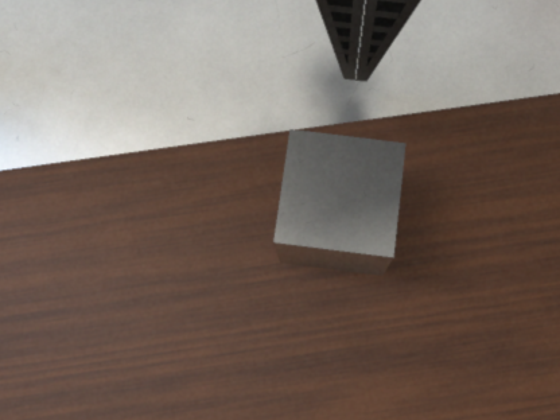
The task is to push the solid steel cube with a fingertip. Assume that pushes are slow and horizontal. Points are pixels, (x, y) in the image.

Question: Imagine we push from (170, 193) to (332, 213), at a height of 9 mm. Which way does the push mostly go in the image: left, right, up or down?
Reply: right

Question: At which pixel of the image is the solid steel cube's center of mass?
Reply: (338, 206)

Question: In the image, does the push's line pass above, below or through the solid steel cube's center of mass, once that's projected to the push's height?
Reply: Through it

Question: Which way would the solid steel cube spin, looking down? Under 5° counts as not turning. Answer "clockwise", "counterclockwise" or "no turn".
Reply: no turn
